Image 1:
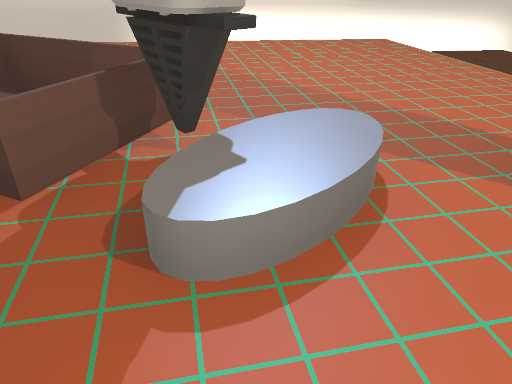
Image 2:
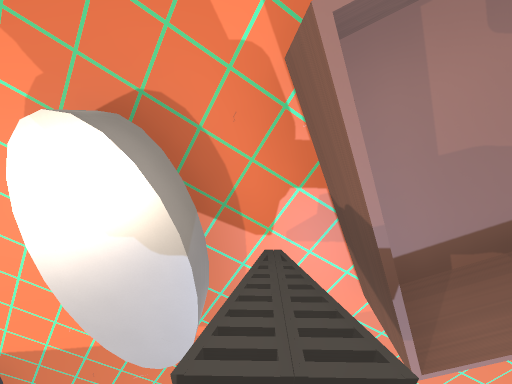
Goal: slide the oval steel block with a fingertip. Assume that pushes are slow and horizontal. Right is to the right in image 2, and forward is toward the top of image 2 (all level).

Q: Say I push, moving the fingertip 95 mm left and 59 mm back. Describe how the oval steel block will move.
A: It slides, and turns clockwise by about 35° (seen from above).
